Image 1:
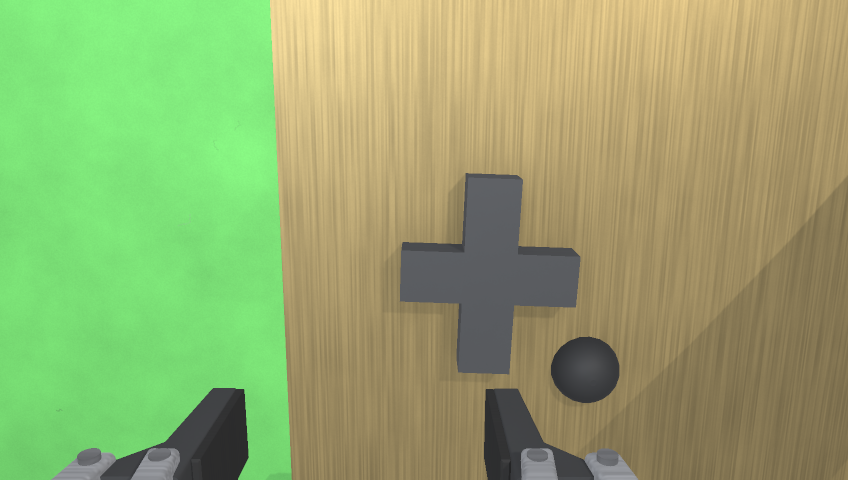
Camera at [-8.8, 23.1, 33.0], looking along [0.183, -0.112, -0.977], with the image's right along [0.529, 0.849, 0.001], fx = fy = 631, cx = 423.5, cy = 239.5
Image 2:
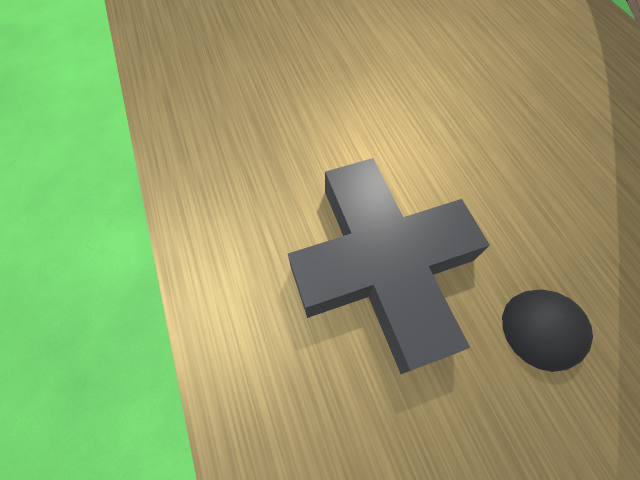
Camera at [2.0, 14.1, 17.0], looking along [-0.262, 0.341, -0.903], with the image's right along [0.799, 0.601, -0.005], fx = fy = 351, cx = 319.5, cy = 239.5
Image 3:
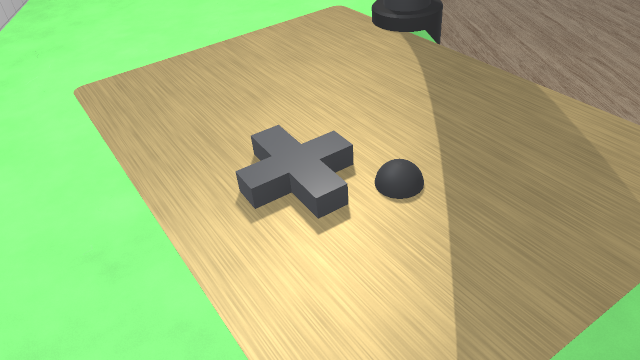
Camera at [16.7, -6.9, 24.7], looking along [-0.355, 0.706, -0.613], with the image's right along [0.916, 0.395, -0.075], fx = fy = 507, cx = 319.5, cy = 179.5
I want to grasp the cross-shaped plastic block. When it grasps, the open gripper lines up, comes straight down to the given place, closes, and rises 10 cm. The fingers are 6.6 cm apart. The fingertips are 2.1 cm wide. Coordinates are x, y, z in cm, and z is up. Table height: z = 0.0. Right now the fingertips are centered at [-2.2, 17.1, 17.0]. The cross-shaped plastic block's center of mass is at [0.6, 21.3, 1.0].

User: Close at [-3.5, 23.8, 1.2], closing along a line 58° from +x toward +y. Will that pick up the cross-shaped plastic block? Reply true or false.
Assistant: true
